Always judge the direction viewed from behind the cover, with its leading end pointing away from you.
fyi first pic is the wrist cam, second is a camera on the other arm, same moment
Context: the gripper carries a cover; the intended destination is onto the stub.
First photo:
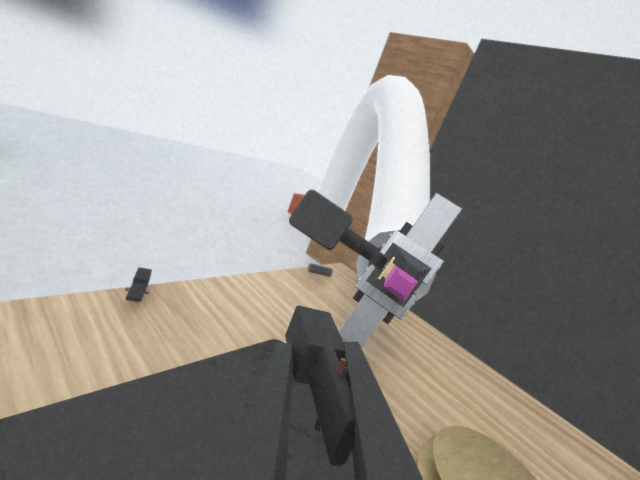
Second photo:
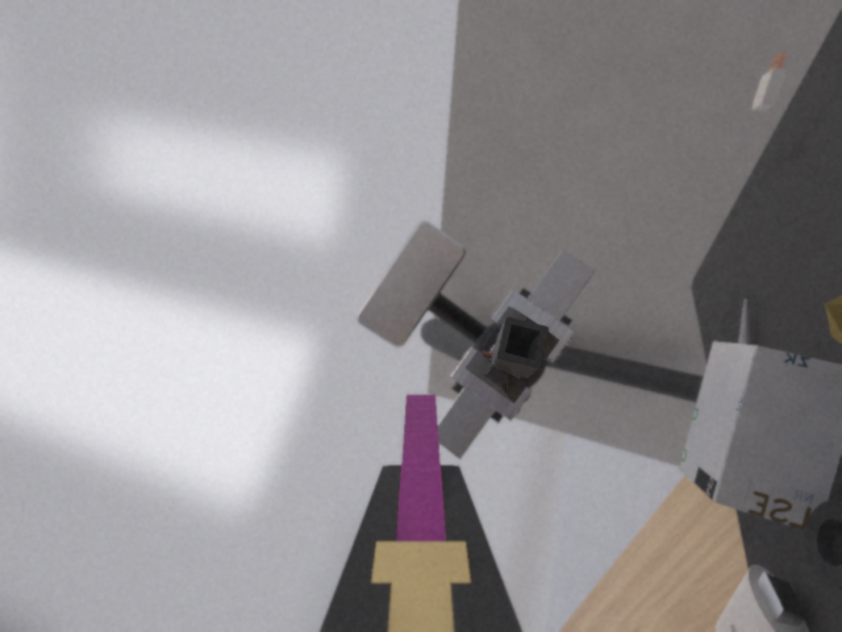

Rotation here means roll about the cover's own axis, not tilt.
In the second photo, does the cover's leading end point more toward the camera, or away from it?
Toward

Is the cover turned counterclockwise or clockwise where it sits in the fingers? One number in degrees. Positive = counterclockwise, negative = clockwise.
-22

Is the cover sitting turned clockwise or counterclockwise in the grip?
Clockwise
